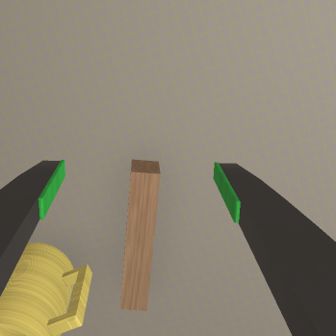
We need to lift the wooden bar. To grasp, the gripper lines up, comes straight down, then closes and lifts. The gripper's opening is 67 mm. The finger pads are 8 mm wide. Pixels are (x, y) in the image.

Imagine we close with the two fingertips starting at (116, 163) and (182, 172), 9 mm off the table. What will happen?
It's held firmly, and lifts cleanly.
